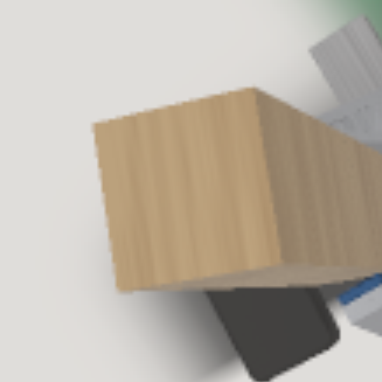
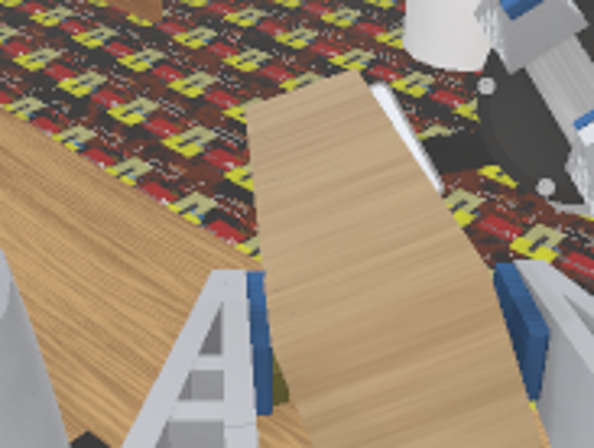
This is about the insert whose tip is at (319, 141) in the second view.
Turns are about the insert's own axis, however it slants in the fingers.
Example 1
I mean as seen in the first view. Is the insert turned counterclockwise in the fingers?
No

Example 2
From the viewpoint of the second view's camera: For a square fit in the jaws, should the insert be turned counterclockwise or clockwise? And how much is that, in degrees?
20° clockwise

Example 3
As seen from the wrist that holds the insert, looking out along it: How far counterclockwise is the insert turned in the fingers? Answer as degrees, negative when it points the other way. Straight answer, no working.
20

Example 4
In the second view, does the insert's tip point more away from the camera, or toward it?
Away

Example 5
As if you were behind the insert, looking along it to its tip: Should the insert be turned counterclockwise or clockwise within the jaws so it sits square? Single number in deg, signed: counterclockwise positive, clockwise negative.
-20
